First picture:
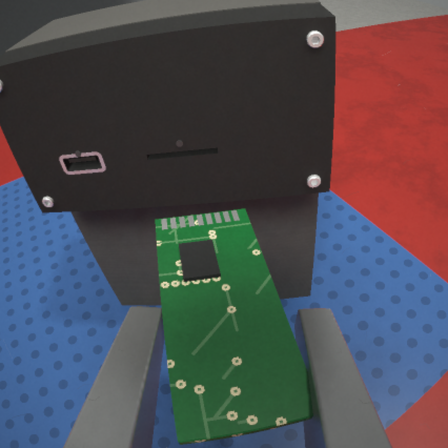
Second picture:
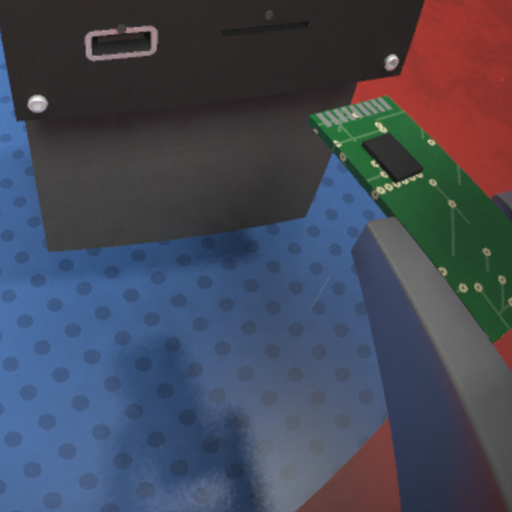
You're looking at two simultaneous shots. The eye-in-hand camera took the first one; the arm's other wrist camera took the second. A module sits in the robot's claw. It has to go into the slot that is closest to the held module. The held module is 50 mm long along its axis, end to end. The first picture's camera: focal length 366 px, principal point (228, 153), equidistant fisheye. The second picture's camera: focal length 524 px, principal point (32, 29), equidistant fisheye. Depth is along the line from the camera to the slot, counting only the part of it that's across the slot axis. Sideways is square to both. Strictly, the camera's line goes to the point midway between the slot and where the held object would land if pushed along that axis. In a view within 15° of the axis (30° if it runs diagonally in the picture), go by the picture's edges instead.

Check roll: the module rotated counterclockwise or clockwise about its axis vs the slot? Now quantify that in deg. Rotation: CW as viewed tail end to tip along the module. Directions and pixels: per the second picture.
7° clockwise

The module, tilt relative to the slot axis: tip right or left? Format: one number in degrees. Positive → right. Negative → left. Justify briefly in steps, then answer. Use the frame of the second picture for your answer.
Tip at (349, 107)
30 mm back along its center line: (454, 221)
If it were straight, that would be at (422, 240)
The difference has a component of 37.9 px right
At about 6.47 px/mm, that's 37.9 / 6.47 = 5.9 mm
Its tail end leans asin(5.9 / 30) = 11° that way, so its tip points left
Answer: -11

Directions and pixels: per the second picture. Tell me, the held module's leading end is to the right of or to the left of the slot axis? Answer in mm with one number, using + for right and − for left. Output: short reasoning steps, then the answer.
Tip at (349, 107), slot at (266, 29)
Gap along the axis ≈ 27.0 mm
Pushed straight in, it lands at (295, 24)
Its miss has a component of 27.1 px right
Scale that way ≈ 4.48 px/mm
Offset = 27.1 / 4.48 = 6.0 mm
Answer: 6.0
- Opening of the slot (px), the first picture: (181, 153)
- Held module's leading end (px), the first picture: (200, 216)
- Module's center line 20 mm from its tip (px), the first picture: (215, 282)
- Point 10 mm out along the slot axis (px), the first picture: (178, 175)
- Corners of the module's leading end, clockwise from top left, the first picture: (155, 218), (244, 208), (244, 213), (155, 224)
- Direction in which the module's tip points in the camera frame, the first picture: [-0.19, -0.49, 0.85]
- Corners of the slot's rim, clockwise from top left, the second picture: (221, 30), (308, 21), (307, 28), (220, 37)
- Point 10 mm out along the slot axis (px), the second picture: (282, 57)
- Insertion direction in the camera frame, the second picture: [0.00, -0.56, 0.83]
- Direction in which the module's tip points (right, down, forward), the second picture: [-0.19, -0.49, 0.85]
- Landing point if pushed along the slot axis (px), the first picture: (206, 150)

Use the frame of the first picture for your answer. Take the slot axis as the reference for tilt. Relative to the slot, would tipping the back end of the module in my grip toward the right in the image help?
No

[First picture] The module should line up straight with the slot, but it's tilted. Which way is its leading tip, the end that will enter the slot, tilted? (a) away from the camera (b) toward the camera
a

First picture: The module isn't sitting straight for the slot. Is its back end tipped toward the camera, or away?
Toward
